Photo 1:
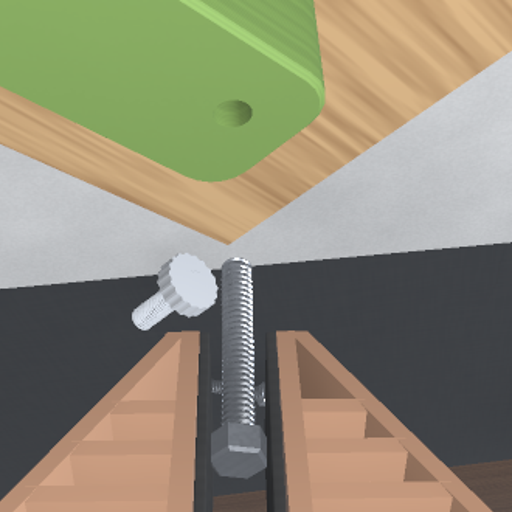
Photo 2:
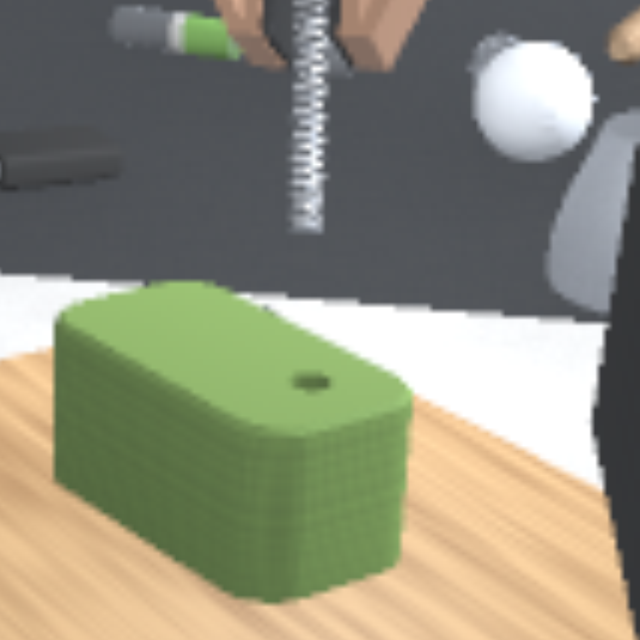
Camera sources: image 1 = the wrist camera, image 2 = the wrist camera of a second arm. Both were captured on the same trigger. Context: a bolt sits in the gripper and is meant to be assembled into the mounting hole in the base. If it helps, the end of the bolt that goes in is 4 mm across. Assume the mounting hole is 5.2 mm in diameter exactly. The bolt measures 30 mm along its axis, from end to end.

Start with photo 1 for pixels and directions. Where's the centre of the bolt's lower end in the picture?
(236, 267)
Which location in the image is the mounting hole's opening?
(232, 113)
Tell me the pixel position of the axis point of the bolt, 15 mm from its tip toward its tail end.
(237, 360)
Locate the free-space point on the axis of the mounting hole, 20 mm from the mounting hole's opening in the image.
(243, 244)
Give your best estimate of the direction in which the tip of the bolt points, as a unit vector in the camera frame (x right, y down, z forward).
[-0.02, -0.85, 0.53]
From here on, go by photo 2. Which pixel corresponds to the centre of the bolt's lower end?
(305, 230)
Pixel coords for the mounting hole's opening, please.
(309, 381)
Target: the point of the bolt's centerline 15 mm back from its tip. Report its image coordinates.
(309, 96)
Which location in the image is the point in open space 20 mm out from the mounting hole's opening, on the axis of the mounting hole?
(319, 220)
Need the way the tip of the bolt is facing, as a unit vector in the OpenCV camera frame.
[-0.02, 0.97, 0.23]
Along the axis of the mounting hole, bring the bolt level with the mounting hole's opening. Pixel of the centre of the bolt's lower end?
(296, 395)
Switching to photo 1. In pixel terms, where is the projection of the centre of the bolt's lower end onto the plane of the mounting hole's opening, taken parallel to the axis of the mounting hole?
(226, 137)
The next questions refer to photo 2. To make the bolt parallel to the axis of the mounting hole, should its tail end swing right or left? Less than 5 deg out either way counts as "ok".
ok
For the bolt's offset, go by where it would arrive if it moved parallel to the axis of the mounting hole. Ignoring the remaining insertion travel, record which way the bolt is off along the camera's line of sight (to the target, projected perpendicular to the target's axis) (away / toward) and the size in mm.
Toward, 4.4 mm
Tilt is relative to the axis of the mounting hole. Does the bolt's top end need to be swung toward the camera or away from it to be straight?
The top end needs to be swung toward the camera.
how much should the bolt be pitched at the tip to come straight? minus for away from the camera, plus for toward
-11.8°
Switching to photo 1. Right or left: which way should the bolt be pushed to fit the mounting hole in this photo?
It should be pushed to the right.
